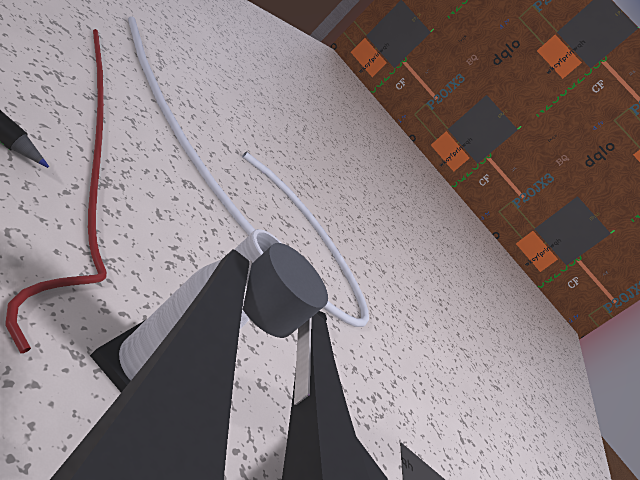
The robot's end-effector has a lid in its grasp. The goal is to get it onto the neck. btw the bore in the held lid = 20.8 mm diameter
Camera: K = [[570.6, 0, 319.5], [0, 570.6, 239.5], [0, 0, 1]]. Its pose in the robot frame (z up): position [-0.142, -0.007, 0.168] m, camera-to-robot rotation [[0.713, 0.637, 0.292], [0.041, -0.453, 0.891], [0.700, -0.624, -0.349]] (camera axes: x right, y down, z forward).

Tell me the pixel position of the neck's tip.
(273, 249)
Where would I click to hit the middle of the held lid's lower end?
(264, 305)
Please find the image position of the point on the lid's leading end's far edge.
(276, 292)
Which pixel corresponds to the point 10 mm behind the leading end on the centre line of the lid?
(286, 285)
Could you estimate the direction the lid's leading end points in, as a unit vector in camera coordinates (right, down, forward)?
[-0.70, 0.62, 0.34]
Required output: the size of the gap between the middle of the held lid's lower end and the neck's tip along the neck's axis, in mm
2 mm
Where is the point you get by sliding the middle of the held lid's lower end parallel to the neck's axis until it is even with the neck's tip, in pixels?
(260, 308)
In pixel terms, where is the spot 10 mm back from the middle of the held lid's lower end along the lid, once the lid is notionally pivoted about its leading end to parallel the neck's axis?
(286, 285)
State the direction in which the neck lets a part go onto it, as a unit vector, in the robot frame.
[0.00, 0.00, -1.00]
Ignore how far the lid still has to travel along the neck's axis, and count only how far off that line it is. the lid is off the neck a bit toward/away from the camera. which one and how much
toward, 36 mm
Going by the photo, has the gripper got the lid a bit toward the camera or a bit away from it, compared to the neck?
A bit toward the camera, 36 mm.
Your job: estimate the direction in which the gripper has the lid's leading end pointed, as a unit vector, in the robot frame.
[0.00, -0.01, -1.00]
